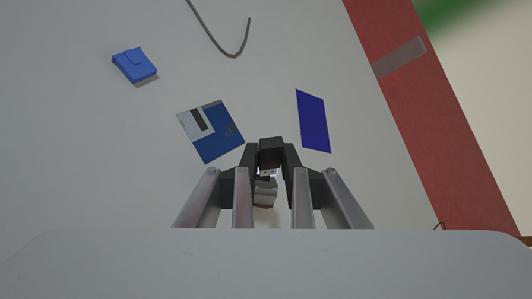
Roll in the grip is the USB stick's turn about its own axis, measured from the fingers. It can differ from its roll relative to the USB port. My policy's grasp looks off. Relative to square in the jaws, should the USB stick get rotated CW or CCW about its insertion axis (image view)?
CW

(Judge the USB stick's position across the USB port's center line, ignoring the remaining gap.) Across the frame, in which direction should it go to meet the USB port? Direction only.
left

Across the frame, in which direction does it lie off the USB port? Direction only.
right

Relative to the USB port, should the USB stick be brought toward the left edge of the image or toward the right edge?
It should be brought toward the left edge.

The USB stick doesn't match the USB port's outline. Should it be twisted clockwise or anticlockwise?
clockwise

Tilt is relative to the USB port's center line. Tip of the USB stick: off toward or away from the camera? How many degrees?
Toward, 7°

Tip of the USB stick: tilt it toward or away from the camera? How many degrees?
Away, 7°

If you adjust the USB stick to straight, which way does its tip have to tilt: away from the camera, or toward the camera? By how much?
Away from the camera, 7 degrees

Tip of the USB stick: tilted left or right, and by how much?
Right by 4°

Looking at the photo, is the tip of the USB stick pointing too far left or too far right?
It's pointing too far right.
